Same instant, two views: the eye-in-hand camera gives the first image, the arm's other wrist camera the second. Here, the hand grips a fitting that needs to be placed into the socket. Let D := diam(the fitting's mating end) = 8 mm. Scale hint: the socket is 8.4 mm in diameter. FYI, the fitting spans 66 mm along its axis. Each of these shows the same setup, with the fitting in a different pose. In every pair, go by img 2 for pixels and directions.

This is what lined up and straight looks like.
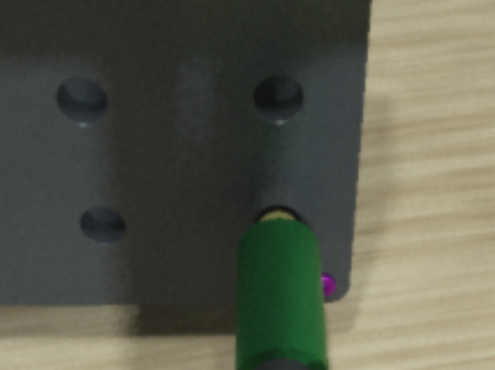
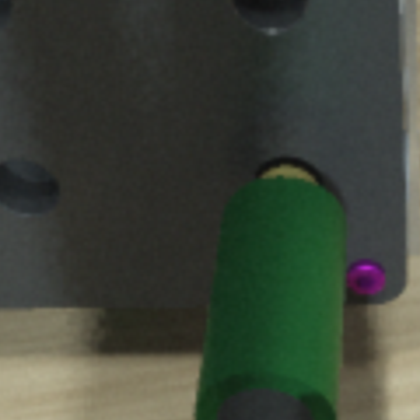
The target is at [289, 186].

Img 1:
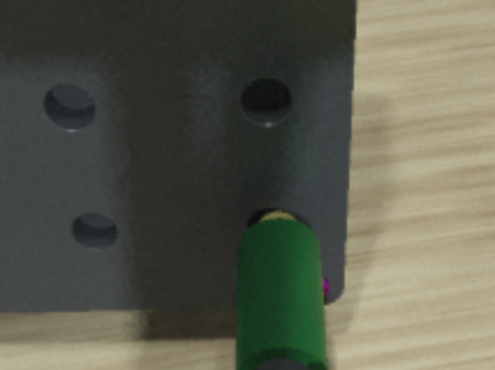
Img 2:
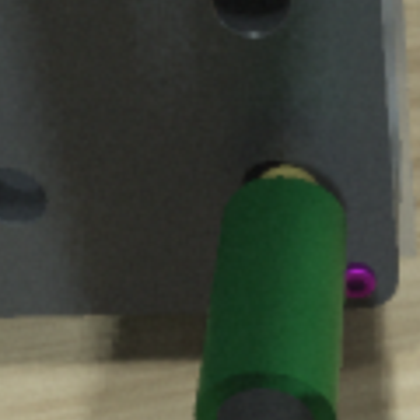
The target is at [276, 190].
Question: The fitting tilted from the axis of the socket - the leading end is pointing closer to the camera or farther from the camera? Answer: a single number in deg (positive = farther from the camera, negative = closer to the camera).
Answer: 0
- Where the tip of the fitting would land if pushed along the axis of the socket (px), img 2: [288, 190]
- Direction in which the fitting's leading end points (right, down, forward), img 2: [0.00, -0.75, 0.66]
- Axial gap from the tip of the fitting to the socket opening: 0 mm

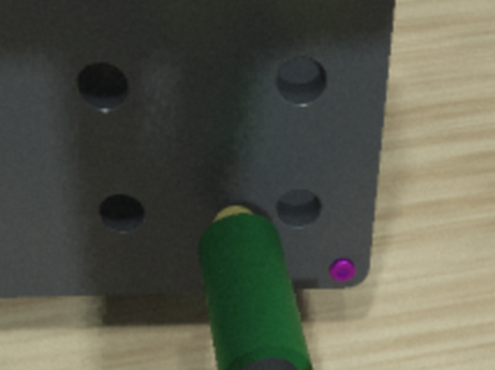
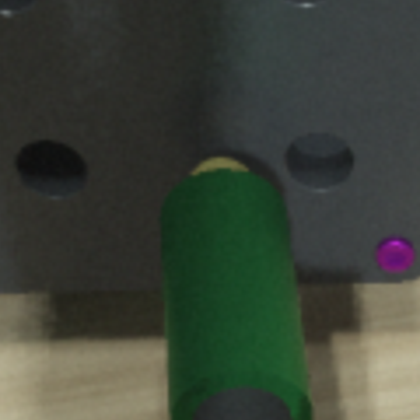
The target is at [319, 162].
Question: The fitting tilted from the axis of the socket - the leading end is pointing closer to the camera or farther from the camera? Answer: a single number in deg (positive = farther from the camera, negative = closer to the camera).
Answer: -1
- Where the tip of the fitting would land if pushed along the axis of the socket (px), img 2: [222, 169]
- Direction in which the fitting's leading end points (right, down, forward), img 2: [-0.15, -0.76, 0.63]
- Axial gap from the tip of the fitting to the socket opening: 3 mm
